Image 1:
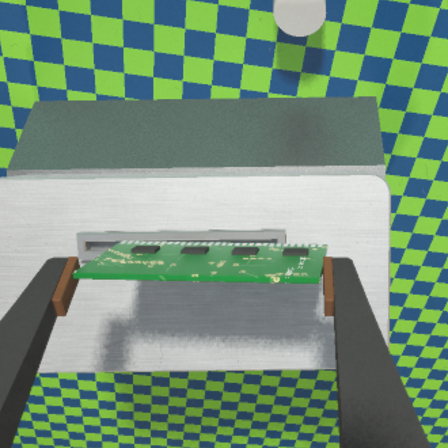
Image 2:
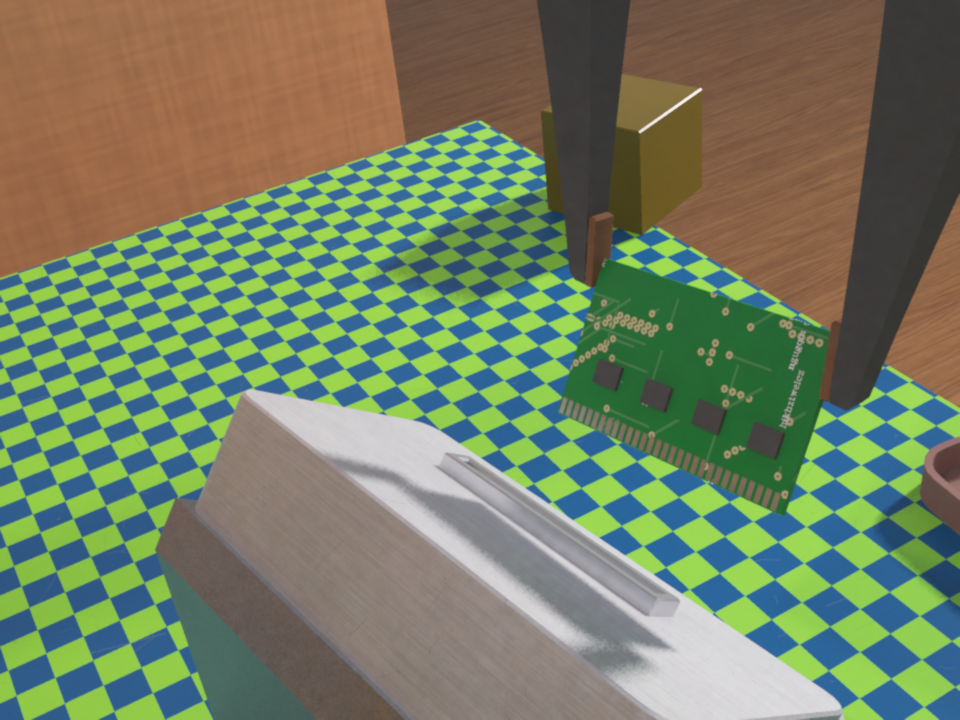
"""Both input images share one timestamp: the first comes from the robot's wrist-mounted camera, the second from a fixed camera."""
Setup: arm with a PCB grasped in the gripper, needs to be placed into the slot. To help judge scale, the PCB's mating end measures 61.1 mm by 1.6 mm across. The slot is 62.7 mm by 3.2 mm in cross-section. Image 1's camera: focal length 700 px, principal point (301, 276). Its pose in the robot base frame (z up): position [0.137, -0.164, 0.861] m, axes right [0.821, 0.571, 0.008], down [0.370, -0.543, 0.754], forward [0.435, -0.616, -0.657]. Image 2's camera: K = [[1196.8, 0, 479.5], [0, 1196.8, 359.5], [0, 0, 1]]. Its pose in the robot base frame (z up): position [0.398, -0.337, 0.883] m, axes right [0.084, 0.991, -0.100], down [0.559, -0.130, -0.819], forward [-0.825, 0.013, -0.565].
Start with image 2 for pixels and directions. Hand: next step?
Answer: Swing the PCB's rear end 6.8 degrees right, pivoting on its leading end. Shift the PCB 15.6 mm left and 6.7 mm farther from the camera. Then push it straight in.
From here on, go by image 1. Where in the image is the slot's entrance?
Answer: (181, 245)
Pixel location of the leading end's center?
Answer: (223, 245)
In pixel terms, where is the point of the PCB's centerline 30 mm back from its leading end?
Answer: (200, 271)
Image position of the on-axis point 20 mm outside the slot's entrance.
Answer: (169, 254)
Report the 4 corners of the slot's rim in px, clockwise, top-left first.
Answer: (84, 241), (276, 239), (276, 249), (85, 251)
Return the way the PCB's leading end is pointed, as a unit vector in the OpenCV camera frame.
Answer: [0.09, -0.26, 0.96]
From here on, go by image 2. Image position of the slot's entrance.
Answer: (554, 520)
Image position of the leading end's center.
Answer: (661, 460)
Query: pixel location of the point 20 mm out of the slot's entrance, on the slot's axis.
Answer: (591, 439)
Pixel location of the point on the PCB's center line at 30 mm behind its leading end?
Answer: (705, 324)
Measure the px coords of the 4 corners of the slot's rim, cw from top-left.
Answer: (460, 458), (469, 459), (663, 592), (655, 592)
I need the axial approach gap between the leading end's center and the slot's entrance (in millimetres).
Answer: 23.3 mm
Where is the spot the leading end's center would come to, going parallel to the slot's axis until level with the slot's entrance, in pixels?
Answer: (616, 557)
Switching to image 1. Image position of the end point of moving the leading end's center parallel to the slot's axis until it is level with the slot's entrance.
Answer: (231, 235)
